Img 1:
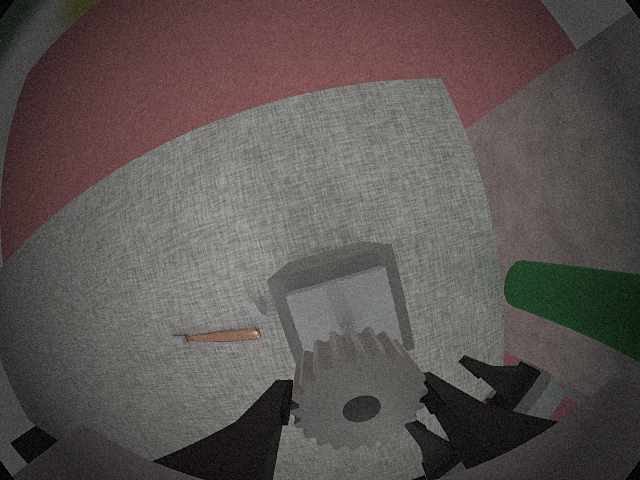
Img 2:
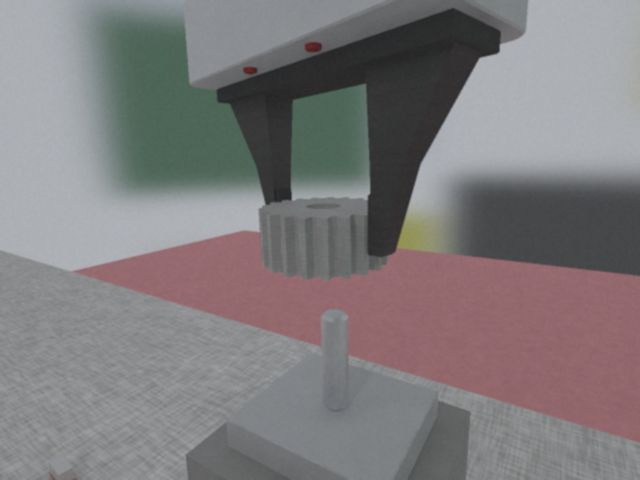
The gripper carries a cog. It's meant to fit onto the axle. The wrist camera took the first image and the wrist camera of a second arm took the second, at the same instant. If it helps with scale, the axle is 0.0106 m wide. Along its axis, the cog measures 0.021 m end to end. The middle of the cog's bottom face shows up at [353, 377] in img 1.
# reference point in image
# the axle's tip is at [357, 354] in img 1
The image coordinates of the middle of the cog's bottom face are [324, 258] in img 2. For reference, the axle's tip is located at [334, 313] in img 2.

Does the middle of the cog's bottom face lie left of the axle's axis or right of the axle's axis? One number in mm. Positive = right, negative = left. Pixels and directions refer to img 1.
-4.7

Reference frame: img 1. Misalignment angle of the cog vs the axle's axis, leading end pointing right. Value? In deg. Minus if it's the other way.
-1

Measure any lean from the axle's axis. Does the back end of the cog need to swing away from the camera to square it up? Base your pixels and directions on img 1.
No

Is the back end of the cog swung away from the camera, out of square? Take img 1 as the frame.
Yes
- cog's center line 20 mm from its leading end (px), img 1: [361, 408]
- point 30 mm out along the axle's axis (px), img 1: [368, 388]
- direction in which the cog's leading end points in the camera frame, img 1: [-0.03, -0.04, 1.00]
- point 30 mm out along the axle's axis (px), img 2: [333, 238]
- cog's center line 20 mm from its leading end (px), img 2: [323, 207]
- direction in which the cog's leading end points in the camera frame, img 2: [0.03, 0.97, 0.24]
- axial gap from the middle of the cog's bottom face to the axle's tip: 21.2 mm
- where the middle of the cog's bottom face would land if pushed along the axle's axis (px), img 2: [325, 309]
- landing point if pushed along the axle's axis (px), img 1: [347, 355]
